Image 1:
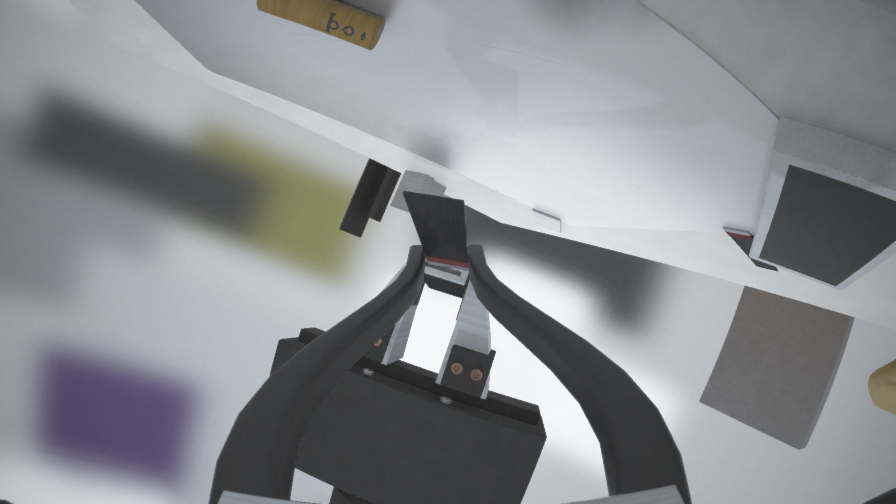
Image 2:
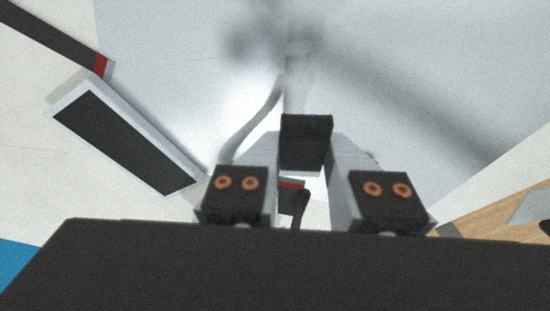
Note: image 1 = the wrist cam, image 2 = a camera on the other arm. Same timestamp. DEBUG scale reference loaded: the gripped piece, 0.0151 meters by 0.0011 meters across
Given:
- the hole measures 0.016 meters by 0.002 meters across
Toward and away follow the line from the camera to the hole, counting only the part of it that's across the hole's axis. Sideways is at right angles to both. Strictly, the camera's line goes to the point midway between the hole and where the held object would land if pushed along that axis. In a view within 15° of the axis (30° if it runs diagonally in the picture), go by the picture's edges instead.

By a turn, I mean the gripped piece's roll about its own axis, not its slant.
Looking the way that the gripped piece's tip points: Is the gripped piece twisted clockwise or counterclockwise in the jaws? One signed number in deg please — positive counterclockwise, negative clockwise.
-12
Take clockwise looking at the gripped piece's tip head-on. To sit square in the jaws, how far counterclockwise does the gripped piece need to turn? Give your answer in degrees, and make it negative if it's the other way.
-12
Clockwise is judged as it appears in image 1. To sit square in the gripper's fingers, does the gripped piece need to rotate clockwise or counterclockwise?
counterclockwise
